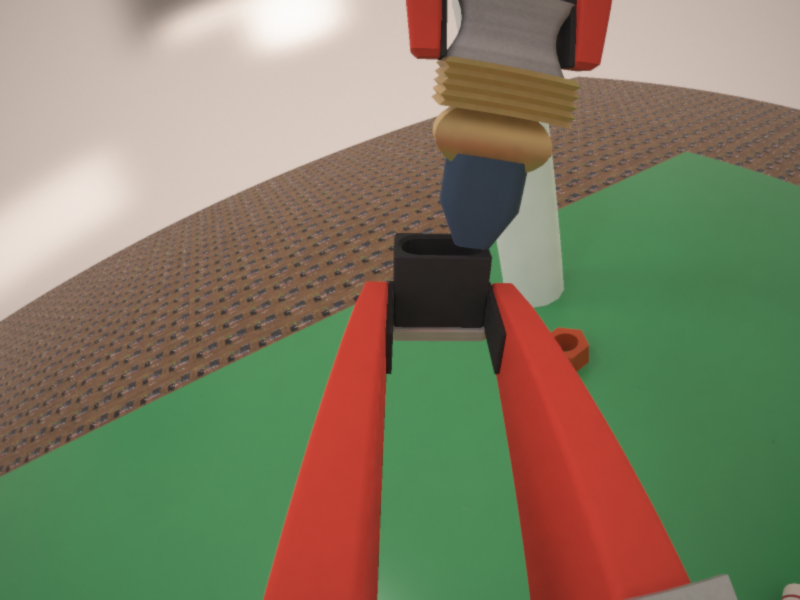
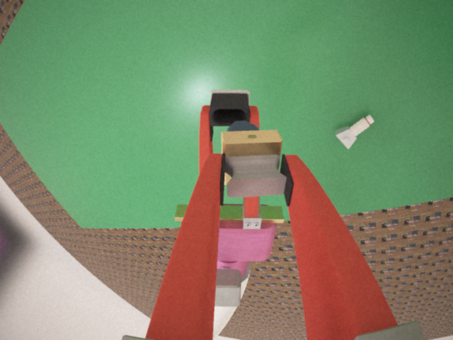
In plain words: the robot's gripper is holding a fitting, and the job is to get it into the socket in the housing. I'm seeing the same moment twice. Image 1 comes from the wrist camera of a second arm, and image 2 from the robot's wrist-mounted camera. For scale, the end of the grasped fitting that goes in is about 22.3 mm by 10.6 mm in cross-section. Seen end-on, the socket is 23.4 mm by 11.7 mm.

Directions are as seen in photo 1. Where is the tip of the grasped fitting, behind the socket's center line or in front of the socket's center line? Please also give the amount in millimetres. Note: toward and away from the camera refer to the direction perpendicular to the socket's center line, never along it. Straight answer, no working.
In front, 3.3 mm
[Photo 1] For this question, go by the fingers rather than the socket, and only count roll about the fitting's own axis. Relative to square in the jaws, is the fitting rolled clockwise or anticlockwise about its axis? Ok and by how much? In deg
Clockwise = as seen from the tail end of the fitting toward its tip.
0°
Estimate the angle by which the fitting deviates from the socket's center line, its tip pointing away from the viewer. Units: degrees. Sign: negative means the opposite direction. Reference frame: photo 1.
-5
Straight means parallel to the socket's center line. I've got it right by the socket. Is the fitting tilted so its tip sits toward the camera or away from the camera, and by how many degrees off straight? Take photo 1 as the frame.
Tip toward the camera, 5°
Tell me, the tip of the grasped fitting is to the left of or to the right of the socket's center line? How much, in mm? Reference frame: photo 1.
Right, 8.7 mm
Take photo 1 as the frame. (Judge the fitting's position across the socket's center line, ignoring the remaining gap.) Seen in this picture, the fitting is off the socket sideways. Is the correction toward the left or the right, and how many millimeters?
Toward the left, 8.7 mm
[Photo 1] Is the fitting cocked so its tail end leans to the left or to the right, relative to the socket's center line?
Right
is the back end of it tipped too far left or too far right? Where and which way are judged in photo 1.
right
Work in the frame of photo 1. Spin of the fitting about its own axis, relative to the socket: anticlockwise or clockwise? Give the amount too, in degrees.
0°
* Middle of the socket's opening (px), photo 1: (441, 244)
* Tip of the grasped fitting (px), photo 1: (471, 244)
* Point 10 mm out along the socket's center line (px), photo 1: (443, 212)
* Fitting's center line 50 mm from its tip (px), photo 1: (503, 66)
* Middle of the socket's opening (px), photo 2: (229, 116)
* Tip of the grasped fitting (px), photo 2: (240, 123)
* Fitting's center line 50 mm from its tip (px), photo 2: (252, 164)
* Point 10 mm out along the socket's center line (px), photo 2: (229, 123)
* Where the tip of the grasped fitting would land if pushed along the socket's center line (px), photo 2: (240, 122)
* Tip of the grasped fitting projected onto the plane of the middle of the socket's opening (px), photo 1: (471, 251)
